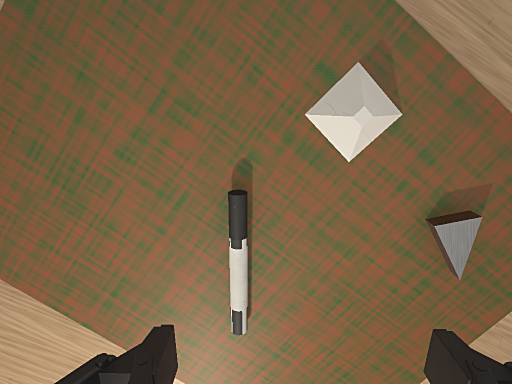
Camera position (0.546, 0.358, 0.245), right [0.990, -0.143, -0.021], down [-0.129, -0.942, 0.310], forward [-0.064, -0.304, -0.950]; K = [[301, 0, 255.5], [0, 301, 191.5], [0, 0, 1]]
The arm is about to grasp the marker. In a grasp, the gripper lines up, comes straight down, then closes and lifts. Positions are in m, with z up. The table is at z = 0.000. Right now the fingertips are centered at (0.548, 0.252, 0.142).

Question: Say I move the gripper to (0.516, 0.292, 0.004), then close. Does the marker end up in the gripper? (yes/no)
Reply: yes
